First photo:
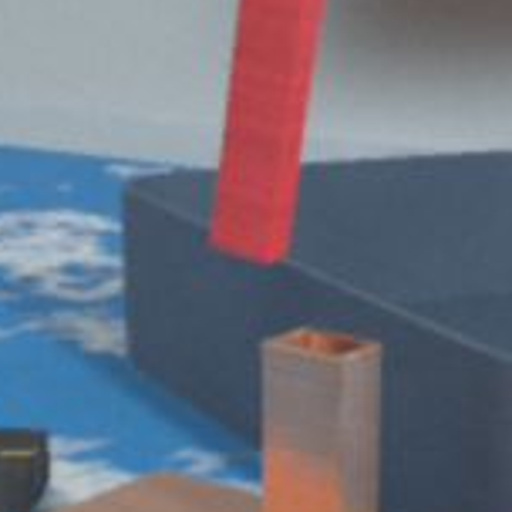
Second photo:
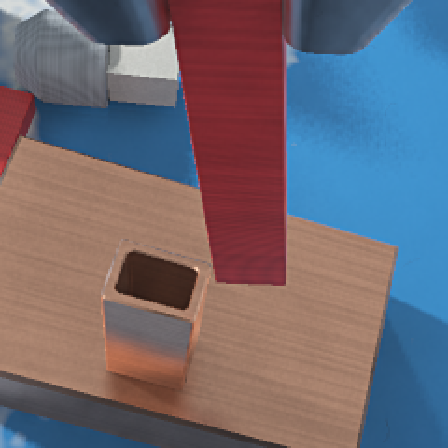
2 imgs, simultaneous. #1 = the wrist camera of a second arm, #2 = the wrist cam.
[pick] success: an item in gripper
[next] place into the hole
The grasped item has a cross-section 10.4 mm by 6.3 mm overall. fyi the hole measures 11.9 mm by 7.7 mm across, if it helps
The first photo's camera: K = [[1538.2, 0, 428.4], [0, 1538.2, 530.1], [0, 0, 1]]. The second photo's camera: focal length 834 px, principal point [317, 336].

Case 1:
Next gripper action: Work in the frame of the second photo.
Swing the item's tail end 10° to the right, pivoting on its tip. Roll it 10° clockwise, as seen from its tail end. Shift the item 13.9 mm to the left and 1.0 mm away from the viewer. Then guide it straight in.
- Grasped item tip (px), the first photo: [248, 249]
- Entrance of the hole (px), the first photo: [321, 342]
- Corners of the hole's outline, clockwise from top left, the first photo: [275, 340], [306, 330], [368, 343], [338, 354]
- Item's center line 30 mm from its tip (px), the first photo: [274, 52]
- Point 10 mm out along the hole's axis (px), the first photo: [322, 277]
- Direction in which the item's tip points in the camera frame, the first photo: [-0.18, 0.87, 0.47]
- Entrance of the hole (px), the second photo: [157, 279]
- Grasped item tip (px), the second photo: [251, 265]
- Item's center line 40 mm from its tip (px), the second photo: [235, 77]
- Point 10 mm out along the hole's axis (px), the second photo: [159, 250]
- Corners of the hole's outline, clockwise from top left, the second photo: [128, 249], [199, 269], [186, 310], [113, 290]
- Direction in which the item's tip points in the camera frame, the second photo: [-0.03, 0.42, 0.91]
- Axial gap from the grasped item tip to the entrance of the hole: 12.5 mm
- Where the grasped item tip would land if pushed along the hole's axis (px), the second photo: [241, 300]
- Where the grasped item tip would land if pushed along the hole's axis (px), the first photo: [248, 327]

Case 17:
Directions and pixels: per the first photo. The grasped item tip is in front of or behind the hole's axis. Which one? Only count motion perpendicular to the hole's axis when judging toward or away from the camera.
Behind

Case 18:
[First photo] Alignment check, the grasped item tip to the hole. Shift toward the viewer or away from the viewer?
Toward
